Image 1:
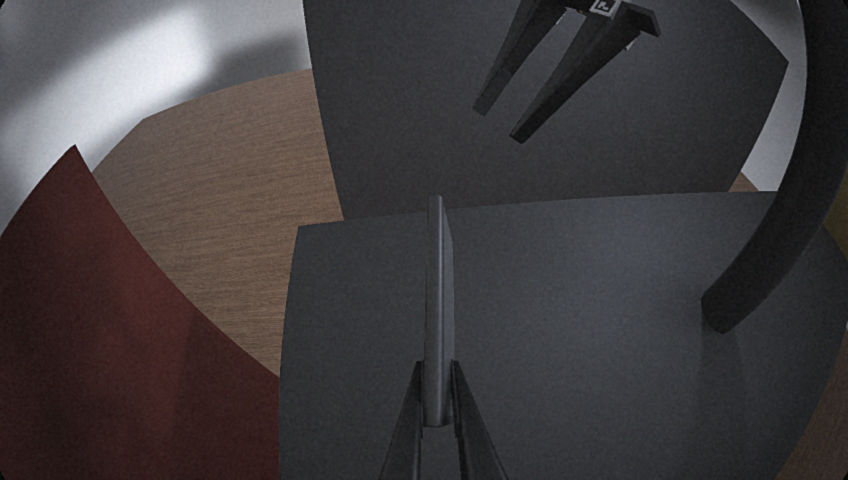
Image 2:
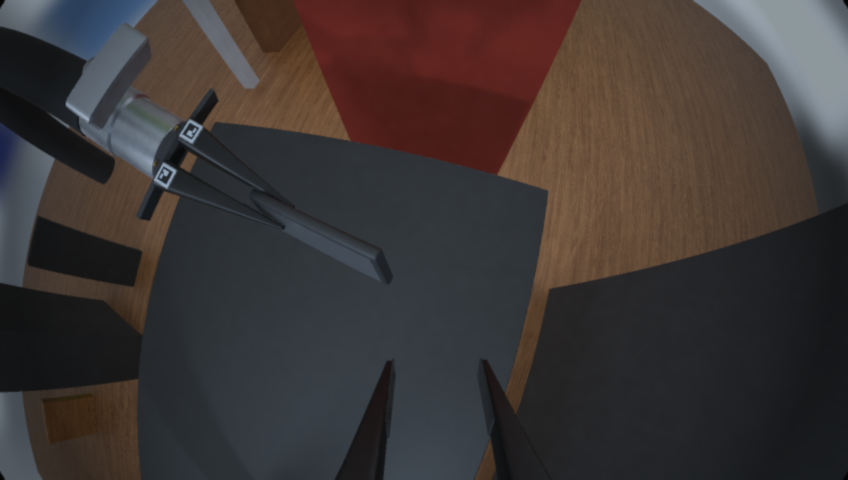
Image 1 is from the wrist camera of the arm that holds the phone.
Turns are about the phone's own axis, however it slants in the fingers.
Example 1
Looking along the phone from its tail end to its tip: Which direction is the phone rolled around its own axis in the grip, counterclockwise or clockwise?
counterclockwise
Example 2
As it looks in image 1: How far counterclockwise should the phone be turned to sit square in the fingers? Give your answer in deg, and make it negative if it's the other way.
-12
